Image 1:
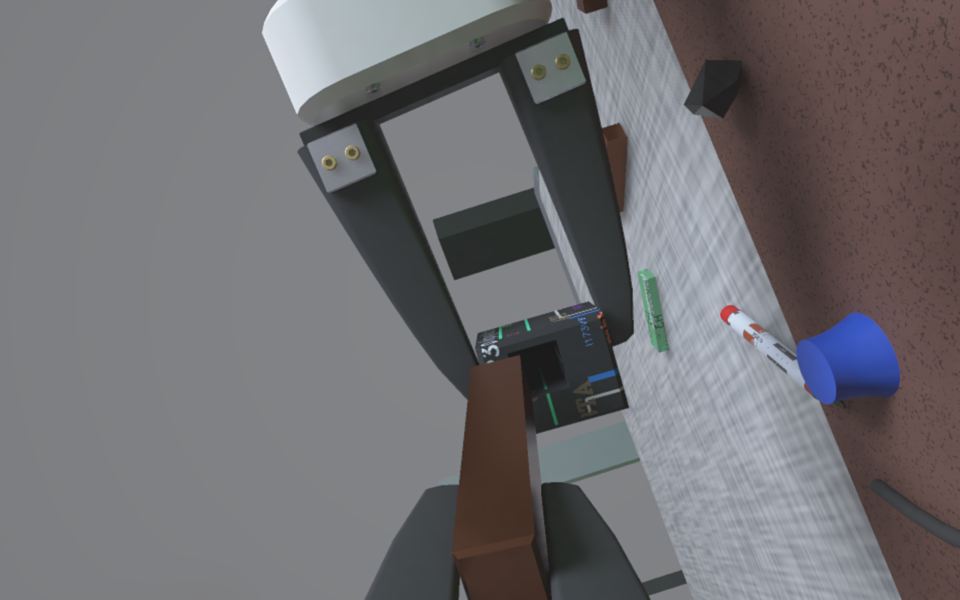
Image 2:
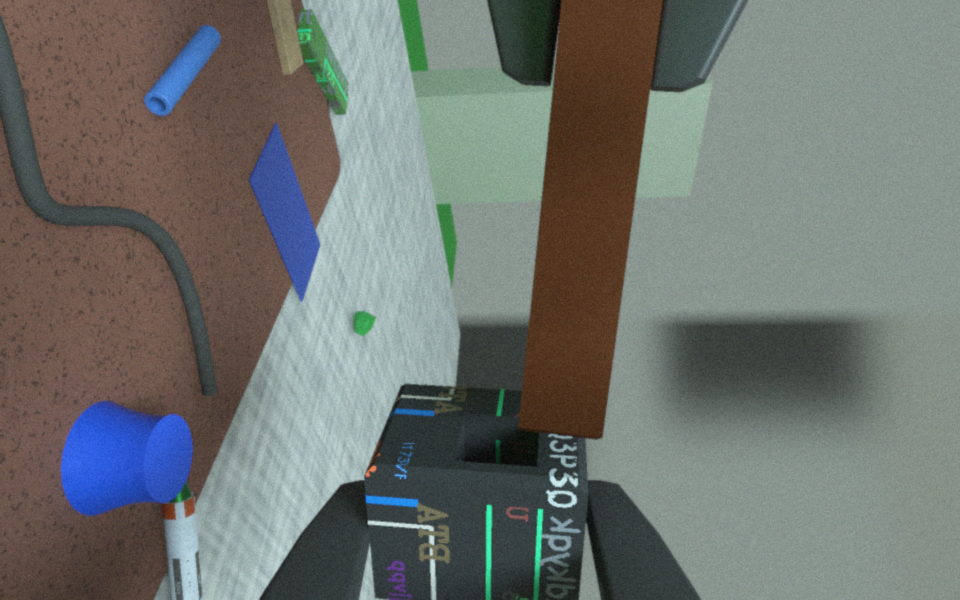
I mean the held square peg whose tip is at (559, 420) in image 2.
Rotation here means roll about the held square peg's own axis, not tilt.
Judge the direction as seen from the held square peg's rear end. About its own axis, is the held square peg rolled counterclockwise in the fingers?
Yes
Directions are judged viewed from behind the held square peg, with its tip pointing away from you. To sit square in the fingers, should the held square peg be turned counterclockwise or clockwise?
Clockwise
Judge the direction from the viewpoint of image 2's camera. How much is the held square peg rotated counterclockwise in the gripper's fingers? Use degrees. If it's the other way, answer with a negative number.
13
